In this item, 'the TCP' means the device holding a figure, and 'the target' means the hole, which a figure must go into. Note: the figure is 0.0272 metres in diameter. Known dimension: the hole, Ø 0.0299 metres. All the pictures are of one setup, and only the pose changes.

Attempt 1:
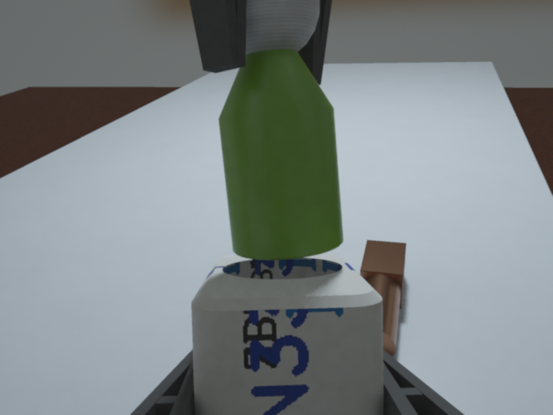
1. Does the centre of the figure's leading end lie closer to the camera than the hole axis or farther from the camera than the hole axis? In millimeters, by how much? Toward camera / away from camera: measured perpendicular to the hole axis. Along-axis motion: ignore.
1.4 mm closer
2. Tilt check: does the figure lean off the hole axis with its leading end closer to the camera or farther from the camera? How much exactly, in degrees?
5° farther
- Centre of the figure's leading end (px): (288, 245)

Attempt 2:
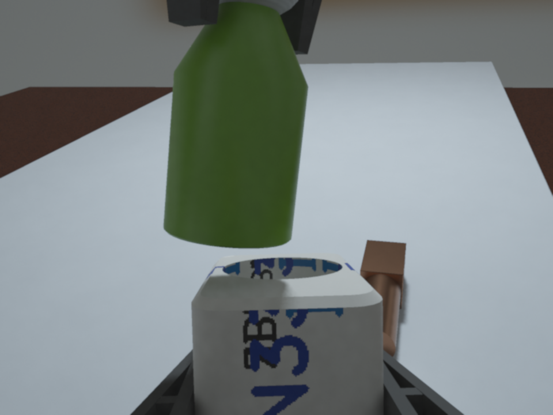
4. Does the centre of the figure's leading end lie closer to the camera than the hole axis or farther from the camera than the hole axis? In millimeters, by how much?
16.0 mm closer
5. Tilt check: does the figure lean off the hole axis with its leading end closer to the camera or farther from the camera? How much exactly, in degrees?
6° farther
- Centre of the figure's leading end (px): (228, 233)

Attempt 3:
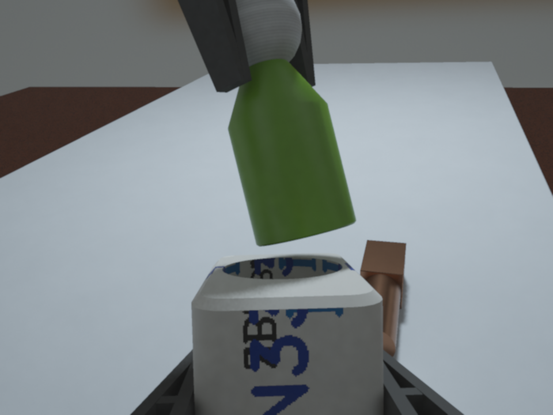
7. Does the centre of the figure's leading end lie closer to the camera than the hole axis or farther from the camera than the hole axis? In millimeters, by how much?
8.4 mm farther
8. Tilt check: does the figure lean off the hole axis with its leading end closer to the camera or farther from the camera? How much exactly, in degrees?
3° closer
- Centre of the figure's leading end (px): (306, 234)

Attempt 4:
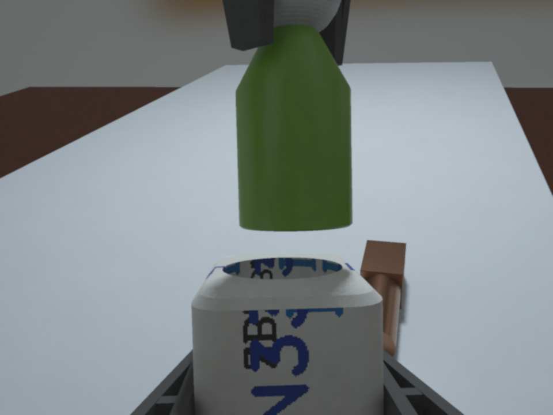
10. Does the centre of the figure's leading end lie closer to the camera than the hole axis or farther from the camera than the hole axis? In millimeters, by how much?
3.4 mm closer
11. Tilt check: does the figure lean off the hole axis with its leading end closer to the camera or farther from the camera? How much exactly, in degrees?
0°
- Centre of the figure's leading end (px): (295, 225)

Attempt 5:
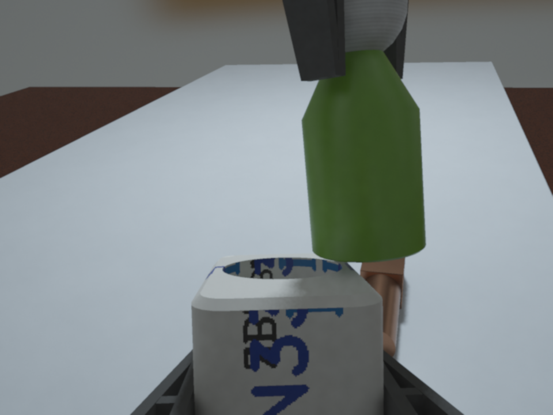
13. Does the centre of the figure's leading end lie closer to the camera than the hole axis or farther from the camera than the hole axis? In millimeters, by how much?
0.3 mm closer
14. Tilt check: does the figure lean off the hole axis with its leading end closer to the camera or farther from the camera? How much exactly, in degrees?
6° farther
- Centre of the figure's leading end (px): (367, 247)

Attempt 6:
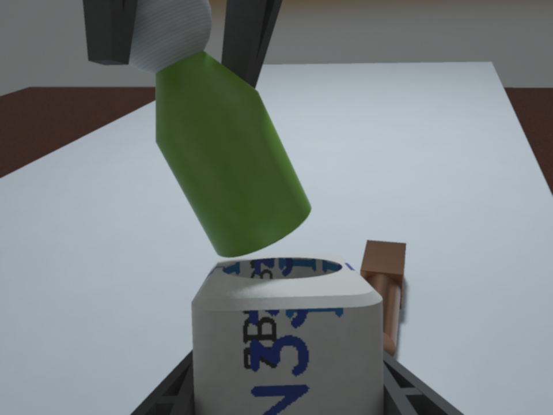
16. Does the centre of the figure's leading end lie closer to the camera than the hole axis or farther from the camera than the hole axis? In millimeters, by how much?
4.9 mm farther
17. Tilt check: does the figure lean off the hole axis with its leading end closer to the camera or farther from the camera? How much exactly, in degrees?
14° farther
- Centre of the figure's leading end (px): (264, 229)

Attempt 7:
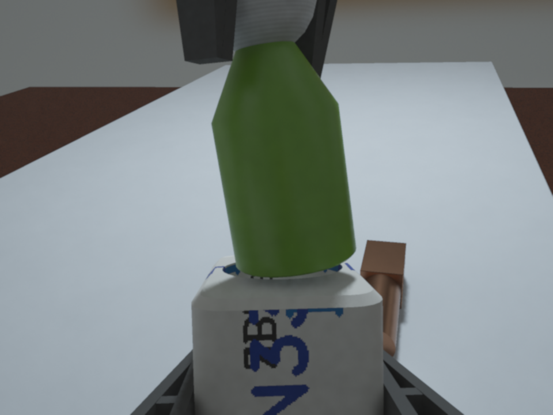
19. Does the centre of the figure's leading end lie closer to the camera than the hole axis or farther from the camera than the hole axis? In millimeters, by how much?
11.3 mm closer
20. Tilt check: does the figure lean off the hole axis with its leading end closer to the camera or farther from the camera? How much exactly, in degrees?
8° farther
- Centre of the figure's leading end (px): (295, 256)

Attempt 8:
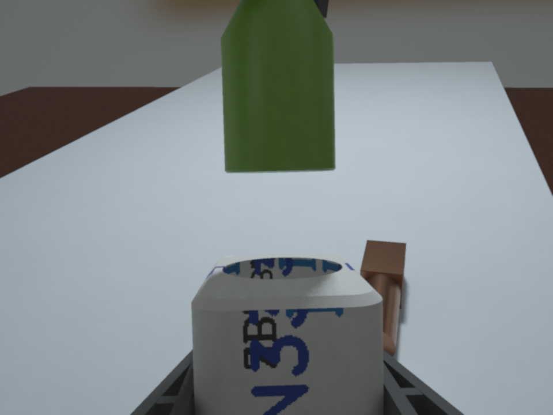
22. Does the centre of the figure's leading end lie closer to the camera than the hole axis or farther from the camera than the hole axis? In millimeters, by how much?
0.0 mm
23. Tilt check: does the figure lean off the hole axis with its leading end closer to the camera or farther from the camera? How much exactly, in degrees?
0°
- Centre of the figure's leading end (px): (280, 171)
